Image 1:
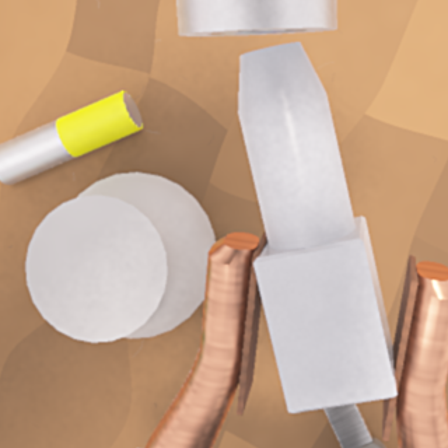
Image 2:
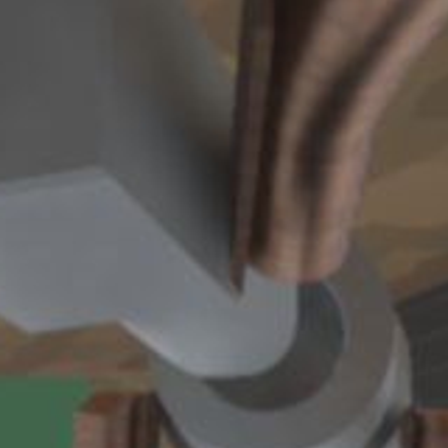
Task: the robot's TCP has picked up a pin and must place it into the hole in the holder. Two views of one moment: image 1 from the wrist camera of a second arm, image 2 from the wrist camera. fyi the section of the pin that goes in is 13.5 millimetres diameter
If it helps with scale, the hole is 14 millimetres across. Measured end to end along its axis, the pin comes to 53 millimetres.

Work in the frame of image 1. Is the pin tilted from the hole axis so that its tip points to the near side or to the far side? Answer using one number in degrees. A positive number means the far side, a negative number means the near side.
+3
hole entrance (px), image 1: [258, 32]
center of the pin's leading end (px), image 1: [270, 49]
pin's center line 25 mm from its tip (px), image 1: [306, 211]
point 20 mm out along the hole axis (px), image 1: [264, 165]
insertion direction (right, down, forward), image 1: [-0.04, -0.99, -0.15]
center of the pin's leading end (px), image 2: [247, 326]
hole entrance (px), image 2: [268, 334]
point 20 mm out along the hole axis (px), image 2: [244, 252]
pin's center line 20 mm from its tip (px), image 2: [173, 252]
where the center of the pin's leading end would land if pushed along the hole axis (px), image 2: [250, 335]
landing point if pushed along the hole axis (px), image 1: [269, 31]
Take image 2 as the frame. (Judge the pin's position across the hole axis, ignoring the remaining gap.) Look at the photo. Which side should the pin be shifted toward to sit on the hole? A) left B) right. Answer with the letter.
B
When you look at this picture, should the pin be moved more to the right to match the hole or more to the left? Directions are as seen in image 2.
right
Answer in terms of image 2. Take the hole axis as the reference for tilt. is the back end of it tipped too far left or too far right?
left
